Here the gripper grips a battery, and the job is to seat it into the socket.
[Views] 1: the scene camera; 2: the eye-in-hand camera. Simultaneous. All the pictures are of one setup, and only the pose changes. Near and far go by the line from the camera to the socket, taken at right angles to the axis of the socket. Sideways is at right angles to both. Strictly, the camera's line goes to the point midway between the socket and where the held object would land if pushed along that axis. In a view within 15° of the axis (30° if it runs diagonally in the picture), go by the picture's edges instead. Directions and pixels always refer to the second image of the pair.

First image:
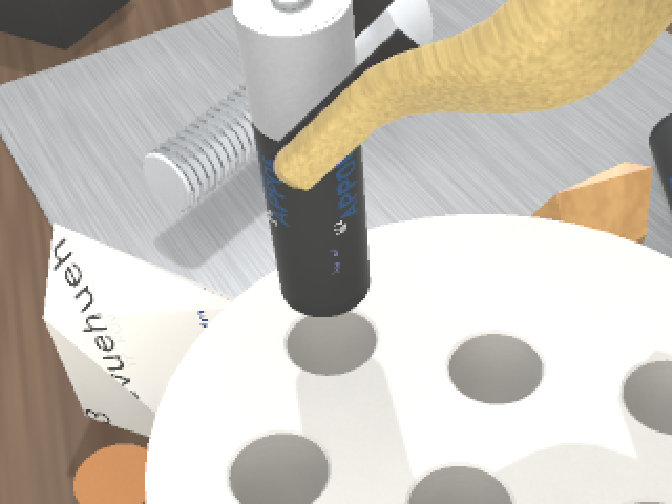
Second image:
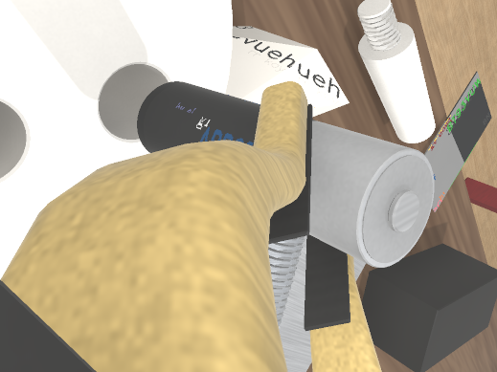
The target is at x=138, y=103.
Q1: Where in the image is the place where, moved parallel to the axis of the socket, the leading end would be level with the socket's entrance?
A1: x=136, y=102

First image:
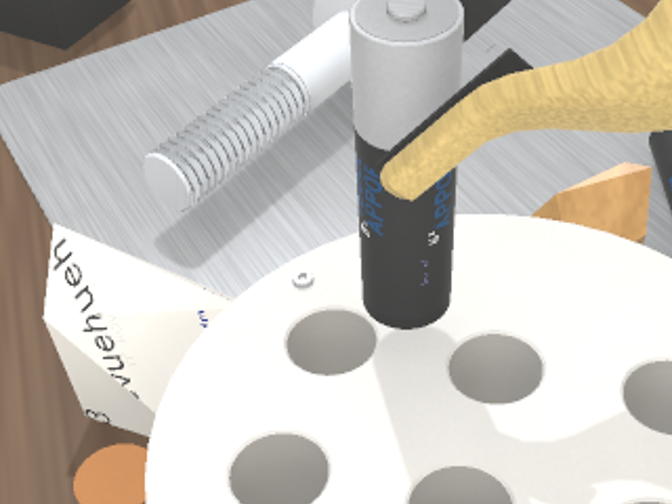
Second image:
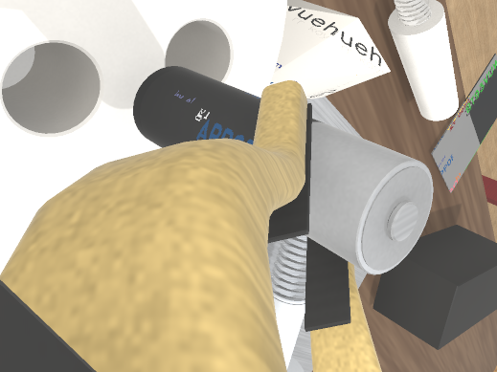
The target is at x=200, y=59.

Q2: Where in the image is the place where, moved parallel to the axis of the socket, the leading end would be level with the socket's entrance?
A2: x=146, y=93

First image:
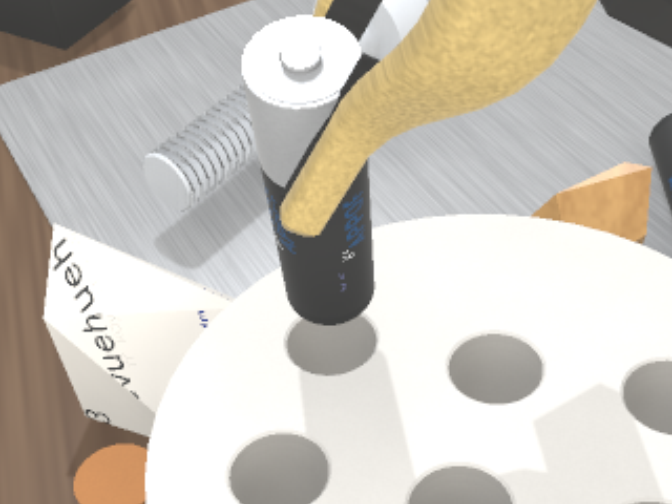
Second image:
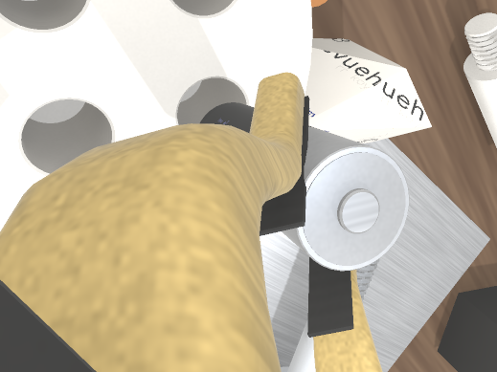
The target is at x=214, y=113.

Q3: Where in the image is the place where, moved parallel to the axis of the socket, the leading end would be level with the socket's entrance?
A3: x=212, y=119

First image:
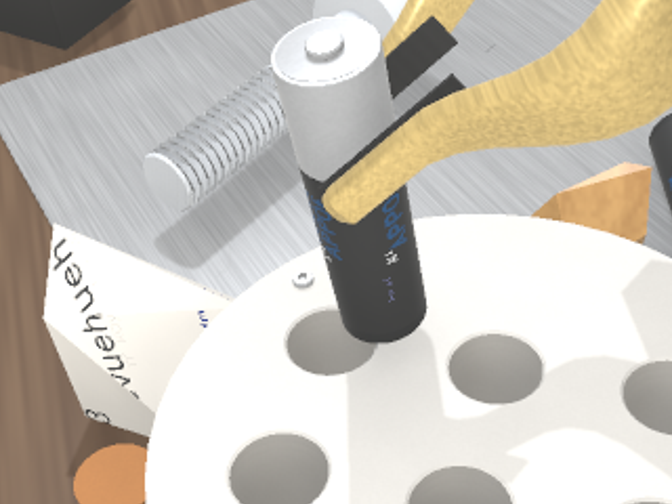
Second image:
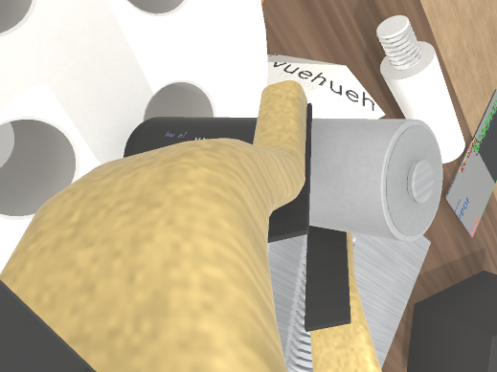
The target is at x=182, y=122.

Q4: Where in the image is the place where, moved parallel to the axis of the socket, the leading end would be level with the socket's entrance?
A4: x=144, y=152

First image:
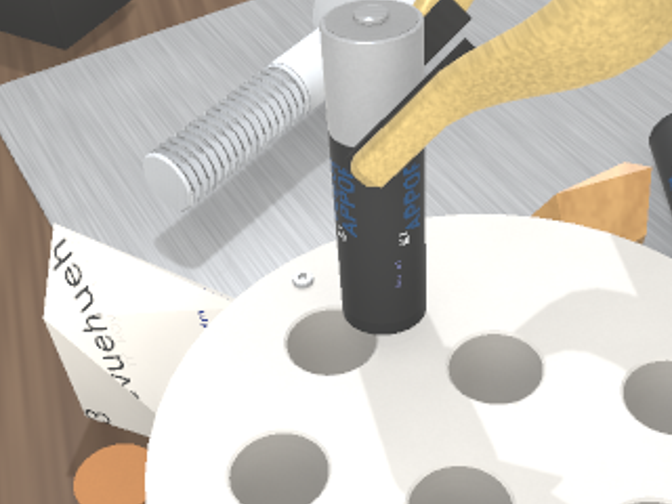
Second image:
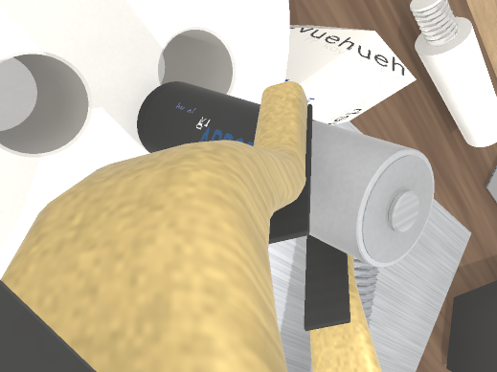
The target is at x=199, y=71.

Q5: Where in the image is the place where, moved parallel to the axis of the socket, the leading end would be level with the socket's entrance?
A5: x=170, y=119

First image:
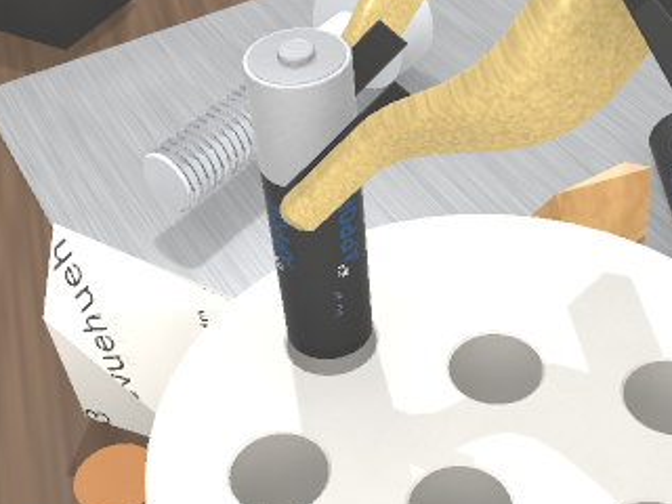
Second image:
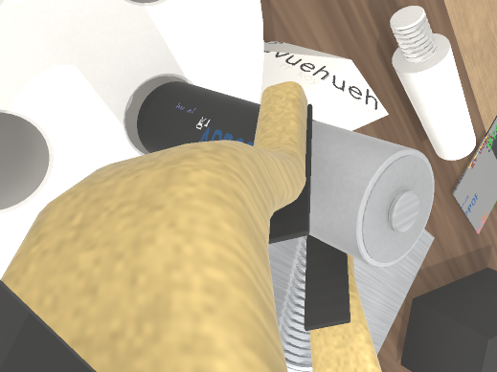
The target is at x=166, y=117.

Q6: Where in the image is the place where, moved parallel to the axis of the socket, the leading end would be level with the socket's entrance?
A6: x=166, y=117
